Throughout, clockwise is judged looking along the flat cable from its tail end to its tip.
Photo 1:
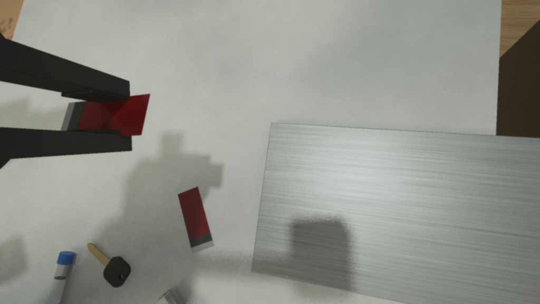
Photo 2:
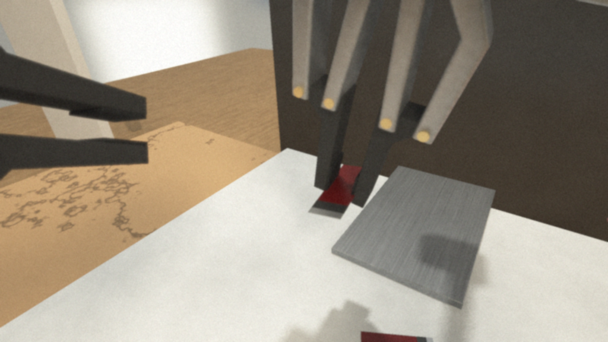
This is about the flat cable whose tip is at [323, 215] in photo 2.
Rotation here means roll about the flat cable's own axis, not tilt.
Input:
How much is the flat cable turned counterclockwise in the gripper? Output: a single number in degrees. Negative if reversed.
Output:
-18
